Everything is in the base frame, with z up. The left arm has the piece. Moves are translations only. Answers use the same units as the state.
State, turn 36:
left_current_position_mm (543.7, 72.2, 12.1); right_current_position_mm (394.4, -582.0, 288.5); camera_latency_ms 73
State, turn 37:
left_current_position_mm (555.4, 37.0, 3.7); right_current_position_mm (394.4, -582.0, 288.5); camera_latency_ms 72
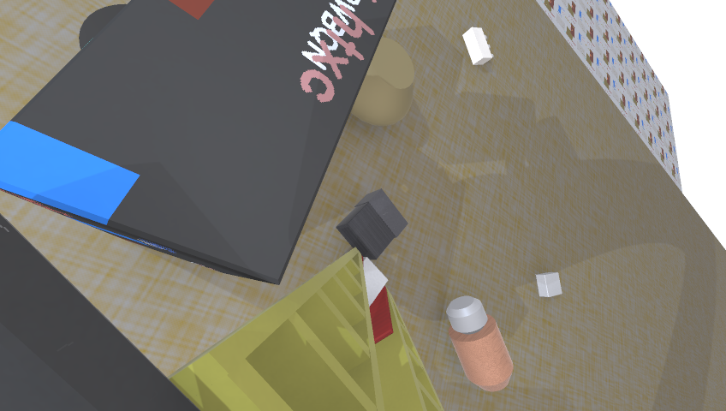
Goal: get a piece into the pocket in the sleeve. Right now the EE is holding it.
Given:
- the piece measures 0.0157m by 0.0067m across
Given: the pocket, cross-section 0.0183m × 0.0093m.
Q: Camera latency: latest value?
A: 72 ms
